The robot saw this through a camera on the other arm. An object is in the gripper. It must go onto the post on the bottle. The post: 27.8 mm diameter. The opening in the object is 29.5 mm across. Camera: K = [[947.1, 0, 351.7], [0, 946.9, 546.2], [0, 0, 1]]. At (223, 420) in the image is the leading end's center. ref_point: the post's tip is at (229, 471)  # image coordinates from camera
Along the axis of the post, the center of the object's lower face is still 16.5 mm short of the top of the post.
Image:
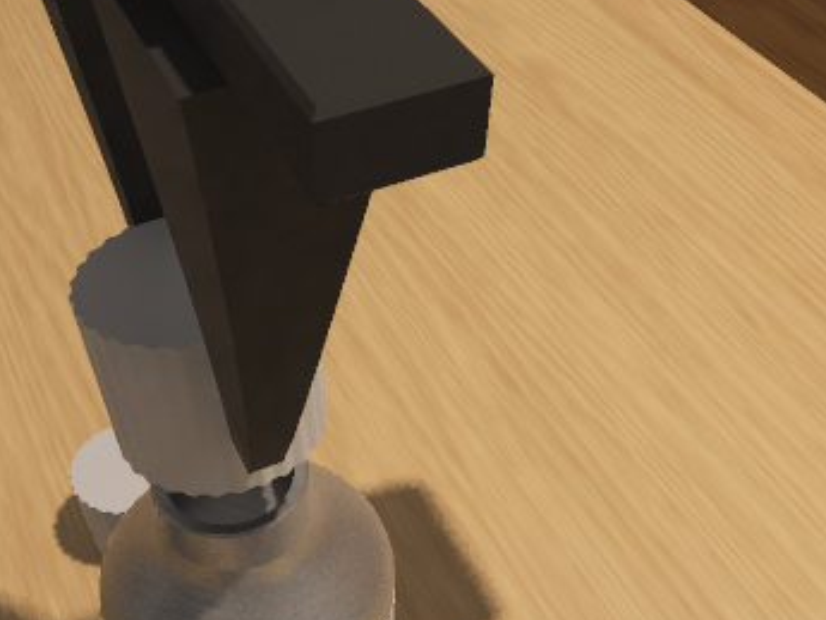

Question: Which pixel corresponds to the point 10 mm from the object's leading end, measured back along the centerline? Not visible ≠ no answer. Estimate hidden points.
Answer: (211, 370)
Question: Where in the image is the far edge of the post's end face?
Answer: (219, 416)
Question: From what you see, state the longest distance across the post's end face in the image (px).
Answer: 153 px
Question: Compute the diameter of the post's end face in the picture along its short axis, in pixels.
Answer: 117 px
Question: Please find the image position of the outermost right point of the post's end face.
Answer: (304, 459)
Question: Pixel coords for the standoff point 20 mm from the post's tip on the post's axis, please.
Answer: (214, 391)
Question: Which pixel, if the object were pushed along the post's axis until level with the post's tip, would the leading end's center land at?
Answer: (234, 485)
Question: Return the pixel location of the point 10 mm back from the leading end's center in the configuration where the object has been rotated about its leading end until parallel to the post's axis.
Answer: (214, 375)
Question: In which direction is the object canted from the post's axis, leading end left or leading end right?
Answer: Right
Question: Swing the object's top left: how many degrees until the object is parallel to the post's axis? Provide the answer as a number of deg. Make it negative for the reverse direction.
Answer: -2
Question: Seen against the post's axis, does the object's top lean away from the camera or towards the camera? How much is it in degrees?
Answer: Away, 7°
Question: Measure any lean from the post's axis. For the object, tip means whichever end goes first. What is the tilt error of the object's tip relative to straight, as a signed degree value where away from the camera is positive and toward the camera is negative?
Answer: -7°
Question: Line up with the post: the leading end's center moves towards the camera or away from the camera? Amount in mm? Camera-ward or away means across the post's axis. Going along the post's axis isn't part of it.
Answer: Away, 3.1 mm
